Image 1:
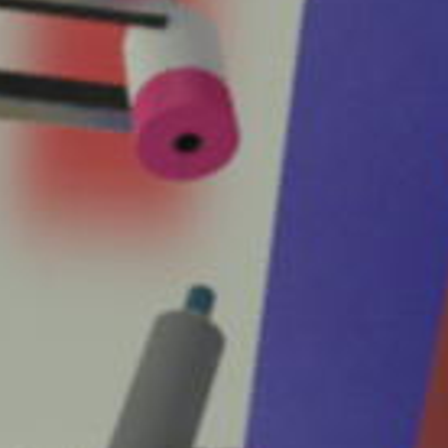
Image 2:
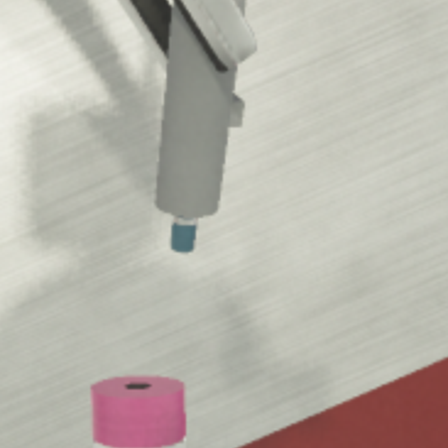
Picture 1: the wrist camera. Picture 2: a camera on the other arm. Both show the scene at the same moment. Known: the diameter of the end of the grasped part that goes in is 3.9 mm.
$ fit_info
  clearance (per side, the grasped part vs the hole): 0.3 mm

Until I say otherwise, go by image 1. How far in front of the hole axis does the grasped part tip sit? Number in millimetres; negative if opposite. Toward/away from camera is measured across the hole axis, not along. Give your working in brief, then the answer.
Image 1: leading end at (202,293), hole at (187,143)
Image 2: leading end at (181,248), hole at (137,386)
Let g be the gap along the axis, d the offset away from image 1's camera, and s the offset to the right in image 1
s ≈ -1.3 mm
In image 1 it looks 20.4 mm out along the axis: 0.68 g + 0.73 d = 20.4
In image 2 it looks 21.5 mm out along the axis: 0.97 g + 0.09 d + 0.22 s = 21.5
Solving: g = 21.7 mm, d = 7.7 mm
So: -7.7
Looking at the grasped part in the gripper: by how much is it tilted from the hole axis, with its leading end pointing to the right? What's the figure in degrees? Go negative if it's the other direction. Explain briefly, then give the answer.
Leading end at (202,293)
20 mm back along its center line: (162,414)
If it were straight, that would be at (222,419)
The difference has a component of 59.1 px to the left
At about 8.12 px/mm, that's 59.1 / 8.12 = 7.3 mm
Its tail end leans asin(7.3 / 20) = 21° that way, so its leading end points to the right
So: 21
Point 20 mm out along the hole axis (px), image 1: (205,245)
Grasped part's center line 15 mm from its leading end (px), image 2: (192,155)
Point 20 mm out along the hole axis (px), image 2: (134,261)
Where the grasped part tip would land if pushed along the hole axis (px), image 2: (184,382)
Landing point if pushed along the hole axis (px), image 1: (184,181)
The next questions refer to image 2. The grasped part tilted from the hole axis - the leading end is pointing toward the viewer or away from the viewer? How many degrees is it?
21° away
